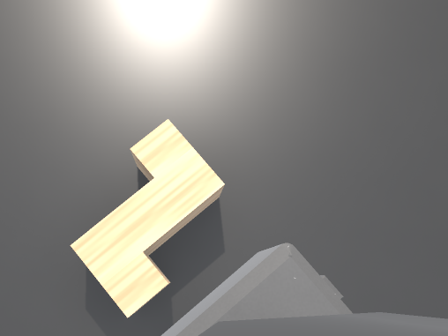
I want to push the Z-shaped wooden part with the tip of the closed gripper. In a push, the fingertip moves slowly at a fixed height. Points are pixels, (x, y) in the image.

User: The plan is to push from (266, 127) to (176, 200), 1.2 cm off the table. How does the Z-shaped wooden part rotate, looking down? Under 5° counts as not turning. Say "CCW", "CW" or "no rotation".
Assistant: no rotation
